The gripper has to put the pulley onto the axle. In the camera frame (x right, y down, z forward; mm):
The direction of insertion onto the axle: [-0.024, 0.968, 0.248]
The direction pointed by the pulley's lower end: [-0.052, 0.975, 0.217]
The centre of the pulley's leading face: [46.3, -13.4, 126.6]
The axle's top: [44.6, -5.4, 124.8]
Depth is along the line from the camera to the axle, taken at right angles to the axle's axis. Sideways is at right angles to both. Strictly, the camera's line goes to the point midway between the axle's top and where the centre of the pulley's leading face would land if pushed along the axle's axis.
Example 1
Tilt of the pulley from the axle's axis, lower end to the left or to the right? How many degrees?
1 degree left
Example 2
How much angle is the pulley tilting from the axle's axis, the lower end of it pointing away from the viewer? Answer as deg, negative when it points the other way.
-2
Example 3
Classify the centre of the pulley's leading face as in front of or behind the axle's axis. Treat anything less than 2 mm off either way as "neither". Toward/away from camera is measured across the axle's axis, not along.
behind
